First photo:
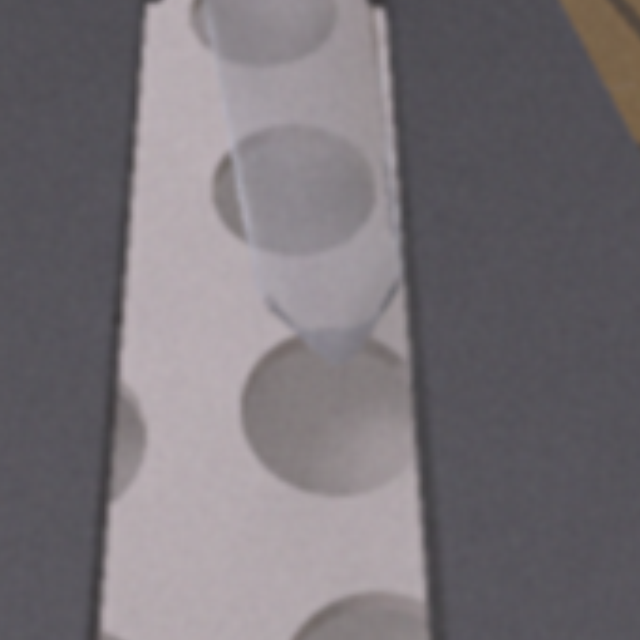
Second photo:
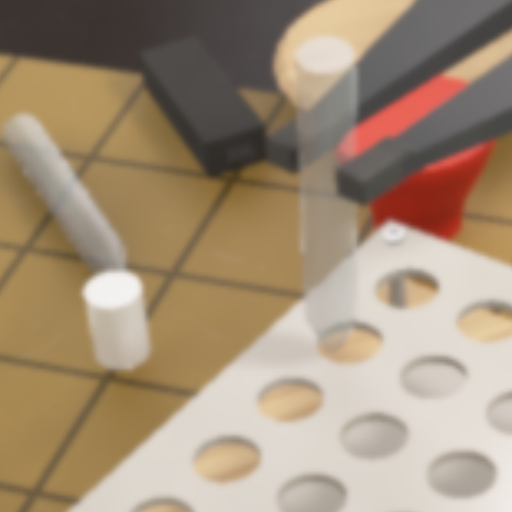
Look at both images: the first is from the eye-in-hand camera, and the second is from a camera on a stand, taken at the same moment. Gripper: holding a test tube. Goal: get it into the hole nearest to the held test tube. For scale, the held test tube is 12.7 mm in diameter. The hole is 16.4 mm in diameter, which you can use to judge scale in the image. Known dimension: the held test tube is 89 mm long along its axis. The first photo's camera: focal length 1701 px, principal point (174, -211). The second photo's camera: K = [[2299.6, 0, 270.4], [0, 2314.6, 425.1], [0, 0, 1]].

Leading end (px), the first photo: (340, 350)
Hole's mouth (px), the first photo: (333, 409)
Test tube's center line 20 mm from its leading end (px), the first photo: (318, 202)
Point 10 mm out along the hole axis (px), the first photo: (333, 341)
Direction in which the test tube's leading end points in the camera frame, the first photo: [0.15, 0.80, 0.58]
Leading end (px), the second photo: (333, 348)
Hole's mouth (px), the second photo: (349, 342)
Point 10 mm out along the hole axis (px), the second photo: (347, 310)
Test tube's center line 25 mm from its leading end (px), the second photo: (330, 272)
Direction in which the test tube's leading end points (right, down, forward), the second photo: [0.04, 0.69, 0.73]
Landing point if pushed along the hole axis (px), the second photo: (333, 351)
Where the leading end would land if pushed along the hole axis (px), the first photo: (340, 358)

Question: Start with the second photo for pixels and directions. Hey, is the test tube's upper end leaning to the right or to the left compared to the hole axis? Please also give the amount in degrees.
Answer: 2 degrees right

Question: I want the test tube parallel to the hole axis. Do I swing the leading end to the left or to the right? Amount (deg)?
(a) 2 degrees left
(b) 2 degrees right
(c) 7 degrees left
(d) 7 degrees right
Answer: b

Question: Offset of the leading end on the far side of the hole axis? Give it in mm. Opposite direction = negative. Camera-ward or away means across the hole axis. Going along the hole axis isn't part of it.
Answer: -3.0

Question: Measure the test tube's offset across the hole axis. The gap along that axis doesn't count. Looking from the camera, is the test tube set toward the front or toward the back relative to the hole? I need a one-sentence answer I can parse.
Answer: It is set toward the front.

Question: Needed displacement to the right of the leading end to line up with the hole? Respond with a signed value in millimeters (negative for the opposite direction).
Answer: 4.2

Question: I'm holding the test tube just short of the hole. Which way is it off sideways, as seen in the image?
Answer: Left.

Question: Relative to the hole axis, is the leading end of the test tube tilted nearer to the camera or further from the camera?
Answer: Further

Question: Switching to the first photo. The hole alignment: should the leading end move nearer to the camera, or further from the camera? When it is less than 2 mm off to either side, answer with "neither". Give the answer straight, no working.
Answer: Nearer
